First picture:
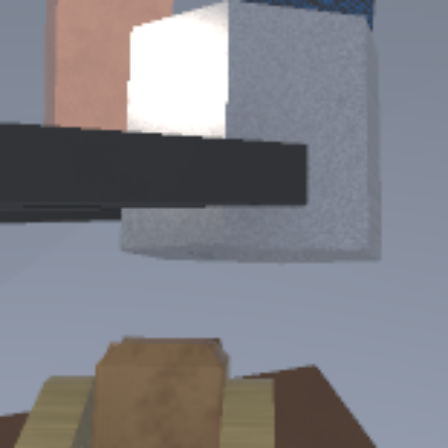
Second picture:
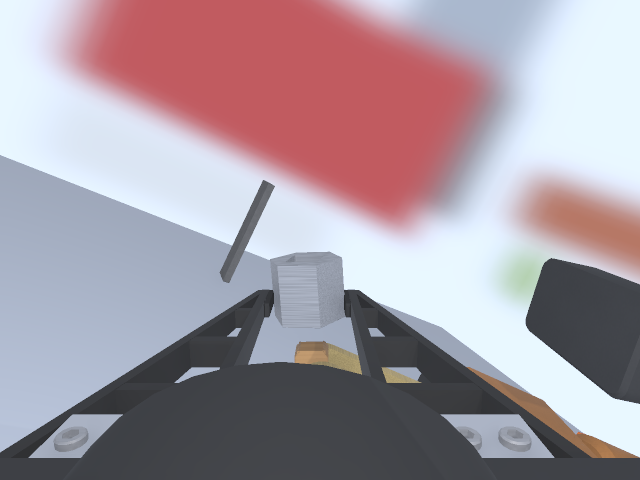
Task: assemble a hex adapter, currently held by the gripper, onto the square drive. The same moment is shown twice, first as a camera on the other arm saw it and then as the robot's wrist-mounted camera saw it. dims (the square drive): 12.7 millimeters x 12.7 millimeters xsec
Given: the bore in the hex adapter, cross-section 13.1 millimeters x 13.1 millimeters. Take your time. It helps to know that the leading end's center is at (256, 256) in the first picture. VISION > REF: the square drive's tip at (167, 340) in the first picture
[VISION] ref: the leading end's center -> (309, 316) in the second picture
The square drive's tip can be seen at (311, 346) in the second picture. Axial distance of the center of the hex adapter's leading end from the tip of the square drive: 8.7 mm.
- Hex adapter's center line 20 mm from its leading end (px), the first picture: (259, 74)
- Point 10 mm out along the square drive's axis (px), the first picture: (171, 242)
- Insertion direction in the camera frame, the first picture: [-0.01, 0.97, -0.24]
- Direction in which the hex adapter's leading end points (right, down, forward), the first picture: [-0.02, 0.96, -0.28]
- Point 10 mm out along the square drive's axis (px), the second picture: (310, 321)
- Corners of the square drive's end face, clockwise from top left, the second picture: (299, 340), (325, 340), (325, 351), (297, 352)
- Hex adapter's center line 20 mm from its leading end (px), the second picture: (306, 268)
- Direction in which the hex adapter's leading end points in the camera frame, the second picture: [0.07, 0.98, 0.16]
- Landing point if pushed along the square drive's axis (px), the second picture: (310, 337)
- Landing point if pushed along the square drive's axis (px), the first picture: (255, 341)
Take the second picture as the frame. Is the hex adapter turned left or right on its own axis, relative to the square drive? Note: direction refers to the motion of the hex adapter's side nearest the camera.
Left
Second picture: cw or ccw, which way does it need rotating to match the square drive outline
ccw
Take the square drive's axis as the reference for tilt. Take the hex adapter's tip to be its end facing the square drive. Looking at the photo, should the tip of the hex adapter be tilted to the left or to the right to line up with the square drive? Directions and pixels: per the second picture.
To the left.
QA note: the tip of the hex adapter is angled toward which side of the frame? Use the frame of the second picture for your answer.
Right
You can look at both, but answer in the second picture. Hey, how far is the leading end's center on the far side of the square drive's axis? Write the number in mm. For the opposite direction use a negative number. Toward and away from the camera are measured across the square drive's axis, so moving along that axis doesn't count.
9.1
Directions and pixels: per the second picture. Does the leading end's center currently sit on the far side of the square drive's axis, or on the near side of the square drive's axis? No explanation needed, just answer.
Far side
